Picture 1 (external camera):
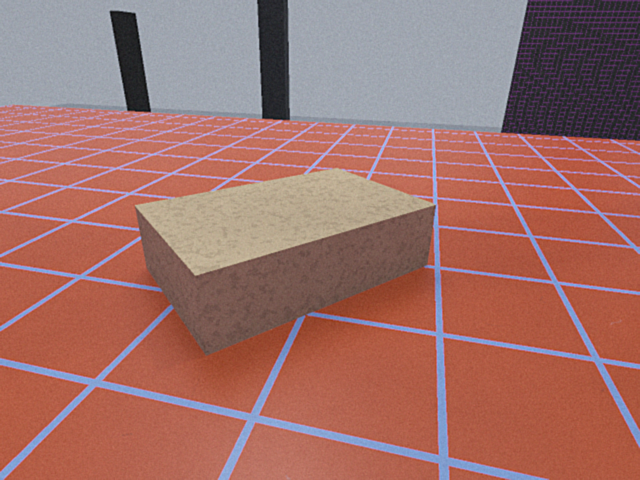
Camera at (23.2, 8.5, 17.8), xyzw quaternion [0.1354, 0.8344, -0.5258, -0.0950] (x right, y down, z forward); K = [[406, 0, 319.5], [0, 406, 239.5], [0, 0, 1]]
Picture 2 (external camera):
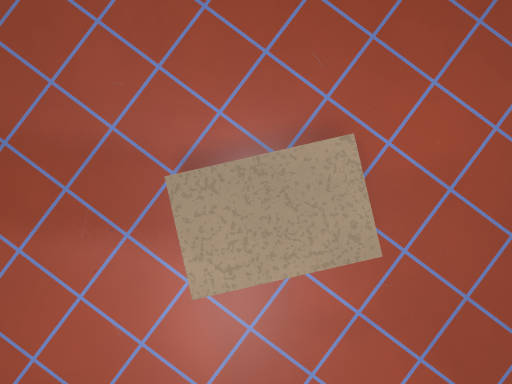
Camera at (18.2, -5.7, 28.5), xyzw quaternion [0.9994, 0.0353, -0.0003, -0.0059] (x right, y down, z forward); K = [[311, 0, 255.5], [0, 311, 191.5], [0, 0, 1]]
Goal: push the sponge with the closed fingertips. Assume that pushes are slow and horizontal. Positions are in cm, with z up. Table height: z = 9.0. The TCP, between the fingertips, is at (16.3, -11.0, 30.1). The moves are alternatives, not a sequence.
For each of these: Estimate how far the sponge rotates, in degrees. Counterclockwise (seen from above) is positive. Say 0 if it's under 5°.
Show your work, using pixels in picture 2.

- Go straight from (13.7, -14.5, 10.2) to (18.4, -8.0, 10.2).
Center of mass: (271, 214)
Path: (170, 339) to (257, 233)
Looking along the push, its line passes 0.1 cm right of the center of mass.
The fingertip meets that side 52° from head-on, so it slides along it, and the force ends up left of the center of mass.
That turns it clockwise.
Answer: -18

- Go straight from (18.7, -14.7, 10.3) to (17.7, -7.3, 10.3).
Center of mass: (271, 214)
Path: (254, 349) to (245, 221)
Looking along the push, its line passes 1.5 cm left of the center of mass.
Pushing on the left turns it clockwise.
Answer: -23
